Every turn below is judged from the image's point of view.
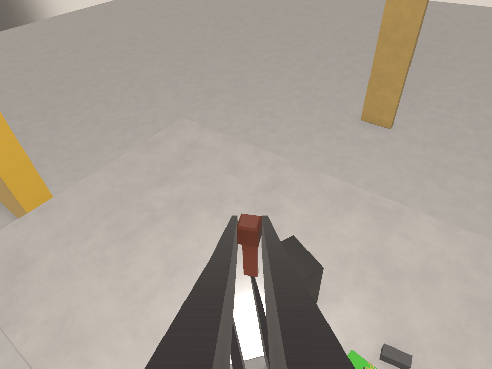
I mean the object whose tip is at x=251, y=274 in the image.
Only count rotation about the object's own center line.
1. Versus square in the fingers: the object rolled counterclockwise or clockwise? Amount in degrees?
clockwise, 13 degrees
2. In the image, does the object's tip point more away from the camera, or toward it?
away
